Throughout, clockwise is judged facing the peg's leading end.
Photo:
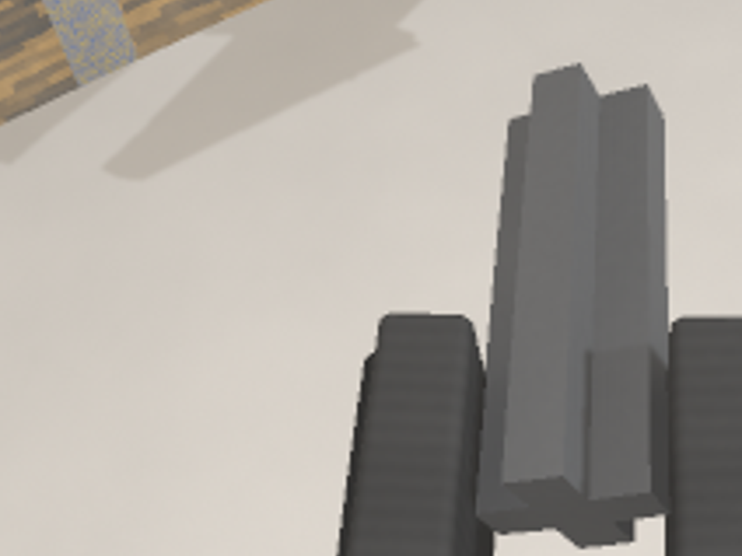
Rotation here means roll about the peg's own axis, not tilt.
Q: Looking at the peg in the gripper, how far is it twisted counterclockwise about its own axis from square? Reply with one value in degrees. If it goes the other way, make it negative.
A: -20
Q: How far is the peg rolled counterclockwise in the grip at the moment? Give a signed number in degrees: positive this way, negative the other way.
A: -20
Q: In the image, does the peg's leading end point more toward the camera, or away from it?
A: Away
